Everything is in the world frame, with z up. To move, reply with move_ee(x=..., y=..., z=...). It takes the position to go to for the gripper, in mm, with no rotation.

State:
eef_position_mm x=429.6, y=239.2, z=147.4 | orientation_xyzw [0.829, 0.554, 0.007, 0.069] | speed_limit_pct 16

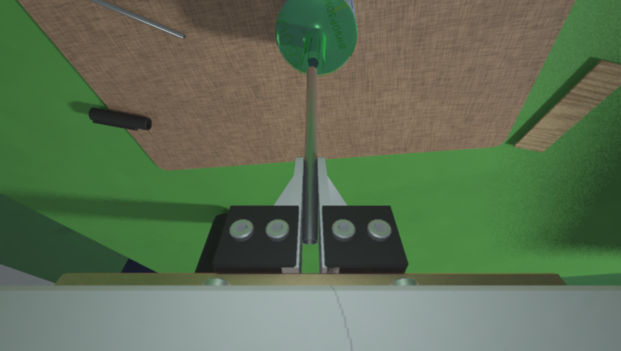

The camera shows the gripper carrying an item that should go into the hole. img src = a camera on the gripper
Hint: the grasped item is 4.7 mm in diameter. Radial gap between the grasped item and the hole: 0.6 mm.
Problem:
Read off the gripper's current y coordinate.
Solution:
239.2 mm
